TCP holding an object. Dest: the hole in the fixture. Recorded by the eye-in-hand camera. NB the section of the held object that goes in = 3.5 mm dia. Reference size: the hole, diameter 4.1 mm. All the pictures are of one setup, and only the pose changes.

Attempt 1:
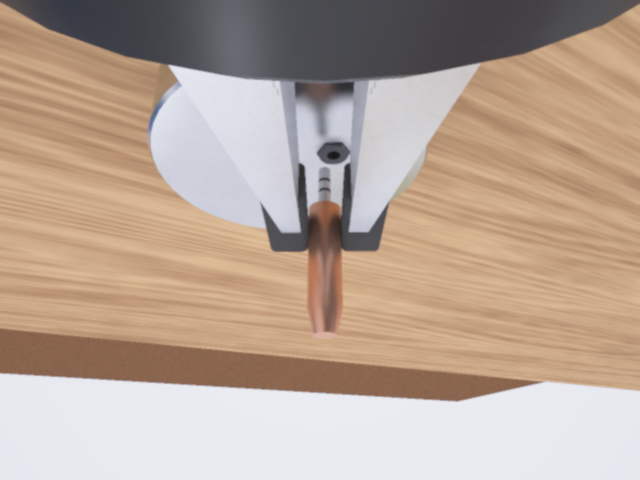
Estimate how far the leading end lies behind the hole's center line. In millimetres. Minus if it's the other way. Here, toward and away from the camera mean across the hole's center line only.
-0.3
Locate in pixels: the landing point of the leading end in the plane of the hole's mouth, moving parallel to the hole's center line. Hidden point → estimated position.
(323, 155)

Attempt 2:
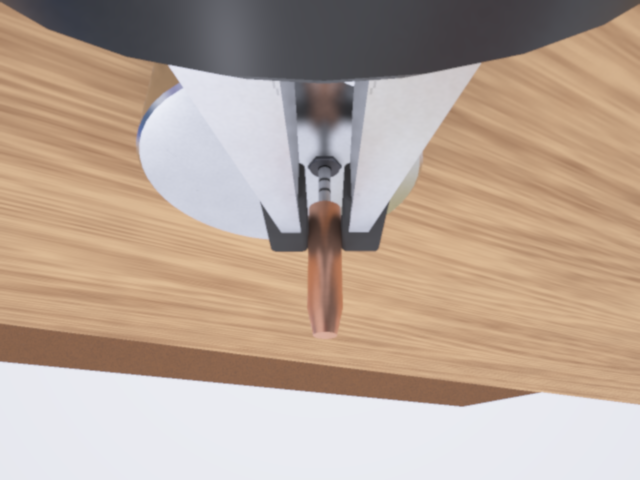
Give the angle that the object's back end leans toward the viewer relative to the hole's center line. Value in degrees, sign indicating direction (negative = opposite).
0
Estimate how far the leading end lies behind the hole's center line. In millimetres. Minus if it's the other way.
-0.1
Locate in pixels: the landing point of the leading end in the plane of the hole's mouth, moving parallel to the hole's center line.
(324, 168)

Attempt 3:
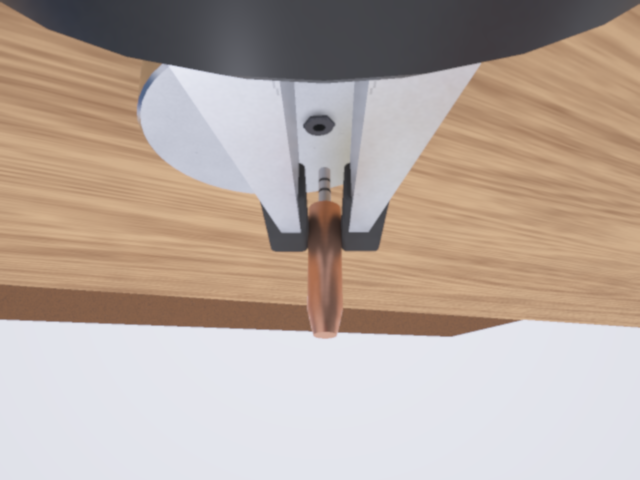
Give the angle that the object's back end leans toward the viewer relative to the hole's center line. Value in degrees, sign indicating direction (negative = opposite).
7
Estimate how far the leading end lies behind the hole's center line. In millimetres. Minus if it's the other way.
-1.5
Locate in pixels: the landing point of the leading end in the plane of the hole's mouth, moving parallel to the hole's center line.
(321, 124)

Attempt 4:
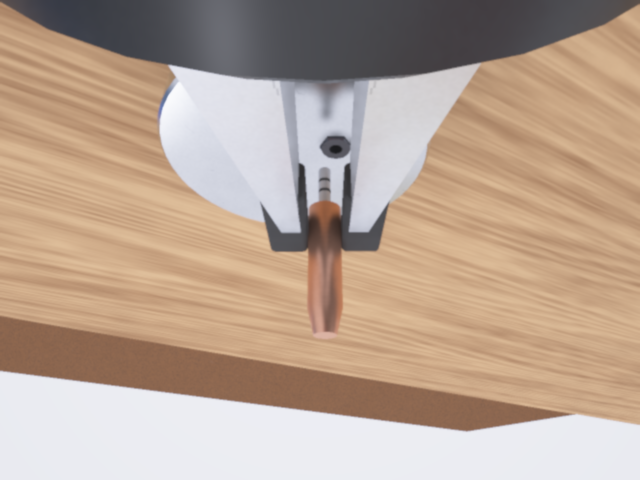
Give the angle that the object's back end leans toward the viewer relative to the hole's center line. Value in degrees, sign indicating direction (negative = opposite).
-2
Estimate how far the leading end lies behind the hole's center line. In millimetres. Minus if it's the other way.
-1.7
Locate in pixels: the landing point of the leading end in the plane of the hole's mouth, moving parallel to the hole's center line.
(325, 145)

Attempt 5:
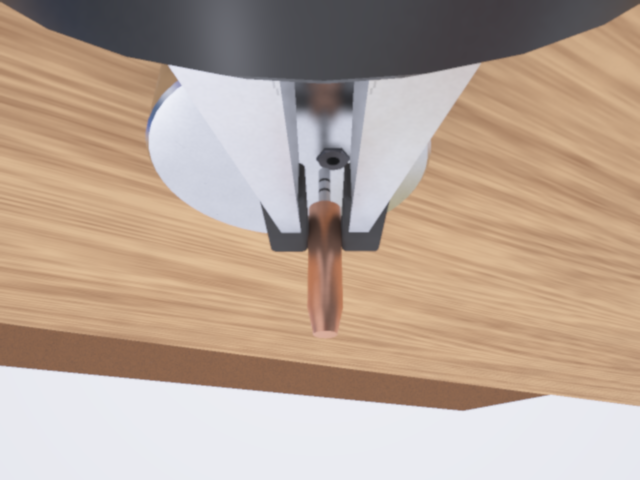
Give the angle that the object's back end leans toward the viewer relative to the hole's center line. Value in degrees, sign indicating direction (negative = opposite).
1
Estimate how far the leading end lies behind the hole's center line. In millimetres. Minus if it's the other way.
1.0
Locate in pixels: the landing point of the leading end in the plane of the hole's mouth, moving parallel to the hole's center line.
(324, 163)

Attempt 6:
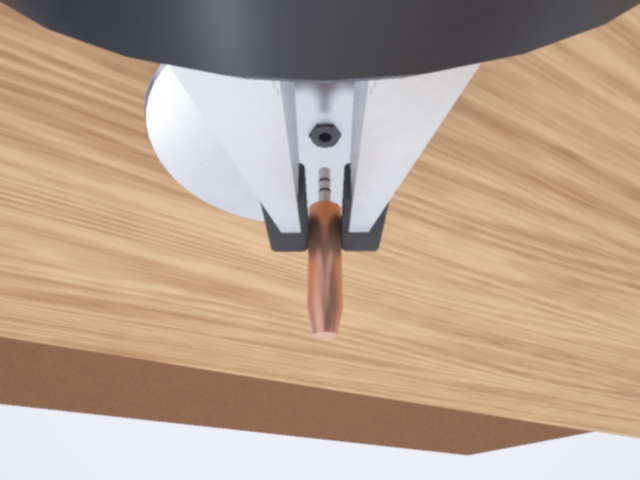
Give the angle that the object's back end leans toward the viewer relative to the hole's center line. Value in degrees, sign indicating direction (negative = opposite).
-5
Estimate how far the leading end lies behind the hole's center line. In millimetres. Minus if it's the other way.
1.7
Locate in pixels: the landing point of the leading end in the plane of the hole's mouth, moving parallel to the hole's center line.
(324, 141)

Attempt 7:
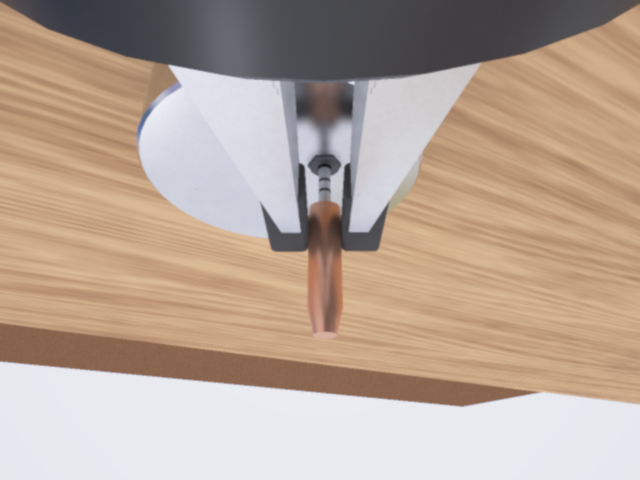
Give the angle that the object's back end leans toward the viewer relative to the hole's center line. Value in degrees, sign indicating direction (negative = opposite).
0
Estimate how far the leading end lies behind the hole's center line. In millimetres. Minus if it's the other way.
0.0
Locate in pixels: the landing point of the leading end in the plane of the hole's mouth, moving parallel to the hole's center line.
(324, 167)

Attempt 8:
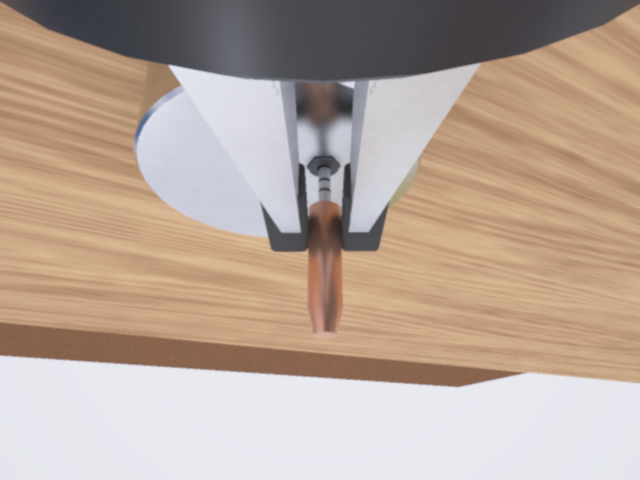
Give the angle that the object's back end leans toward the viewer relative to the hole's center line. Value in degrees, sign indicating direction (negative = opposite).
2
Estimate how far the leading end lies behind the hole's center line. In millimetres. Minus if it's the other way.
0.0
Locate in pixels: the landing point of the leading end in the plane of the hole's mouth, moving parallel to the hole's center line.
(324, 168)
